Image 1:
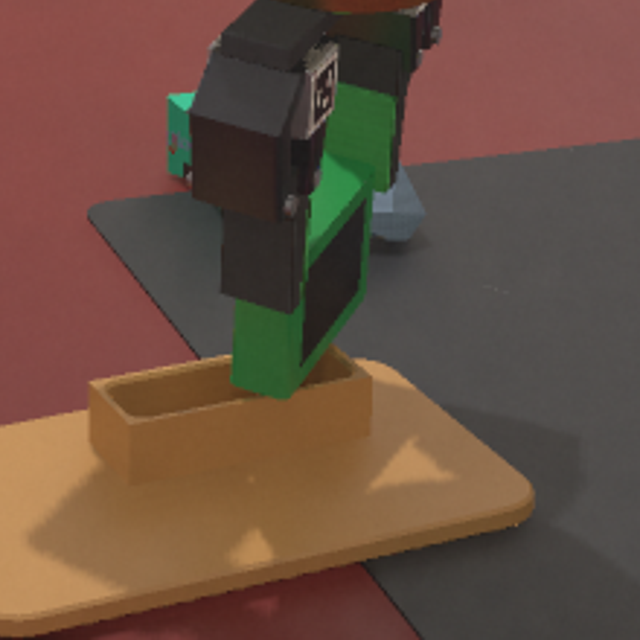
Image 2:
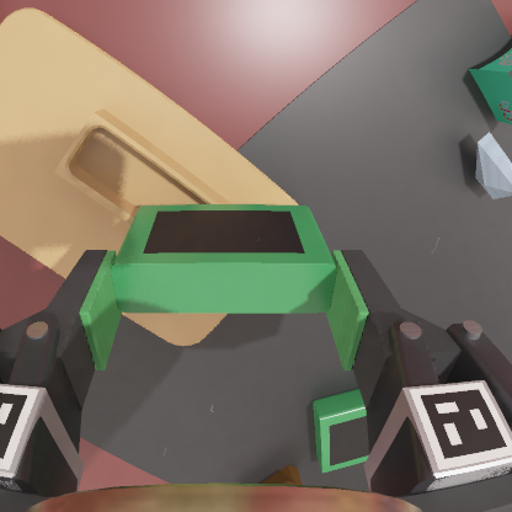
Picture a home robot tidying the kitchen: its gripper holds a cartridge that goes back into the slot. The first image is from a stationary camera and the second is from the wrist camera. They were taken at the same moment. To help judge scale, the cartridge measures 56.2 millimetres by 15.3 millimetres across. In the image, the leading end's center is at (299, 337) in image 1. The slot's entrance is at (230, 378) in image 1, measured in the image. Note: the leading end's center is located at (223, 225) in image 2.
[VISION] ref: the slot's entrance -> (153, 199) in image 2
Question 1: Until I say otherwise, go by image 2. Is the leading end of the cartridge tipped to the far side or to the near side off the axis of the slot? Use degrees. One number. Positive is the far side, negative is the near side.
-5.3

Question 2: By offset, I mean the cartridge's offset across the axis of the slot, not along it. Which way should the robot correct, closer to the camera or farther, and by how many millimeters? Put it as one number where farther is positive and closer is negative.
-9 mm

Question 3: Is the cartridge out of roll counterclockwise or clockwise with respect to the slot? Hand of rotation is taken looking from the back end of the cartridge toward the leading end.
Counterclockwise

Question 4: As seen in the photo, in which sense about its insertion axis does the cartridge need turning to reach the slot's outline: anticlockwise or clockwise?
clockwise

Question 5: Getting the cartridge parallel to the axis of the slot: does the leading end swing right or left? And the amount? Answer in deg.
Left, 4.8 degrees

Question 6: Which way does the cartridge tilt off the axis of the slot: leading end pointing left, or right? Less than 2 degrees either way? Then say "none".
Right
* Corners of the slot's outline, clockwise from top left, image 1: (101, 384), (320, 341), (358, 373), (134, 418)
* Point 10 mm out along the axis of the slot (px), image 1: (230, 340)
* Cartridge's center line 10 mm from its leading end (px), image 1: (302, 301)
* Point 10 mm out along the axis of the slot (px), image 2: (150, 208)
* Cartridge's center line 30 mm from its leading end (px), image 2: (223, 275)
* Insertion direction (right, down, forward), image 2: [-0.09, -0.51, 0.86]
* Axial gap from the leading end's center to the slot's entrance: 0.003 m
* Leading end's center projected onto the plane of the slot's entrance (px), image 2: (223, 222)
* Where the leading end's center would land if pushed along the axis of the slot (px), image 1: (299, 349)

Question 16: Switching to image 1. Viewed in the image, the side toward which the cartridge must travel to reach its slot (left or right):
Left

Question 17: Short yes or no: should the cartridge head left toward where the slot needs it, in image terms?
Yes
